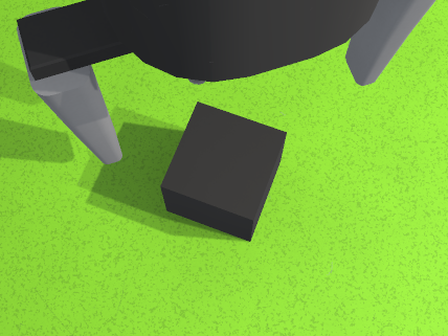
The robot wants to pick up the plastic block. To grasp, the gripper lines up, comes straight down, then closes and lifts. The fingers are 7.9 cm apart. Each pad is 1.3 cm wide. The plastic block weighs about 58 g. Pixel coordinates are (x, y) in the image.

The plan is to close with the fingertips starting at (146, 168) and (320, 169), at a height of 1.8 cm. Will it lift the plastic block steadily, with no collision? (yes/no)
yes
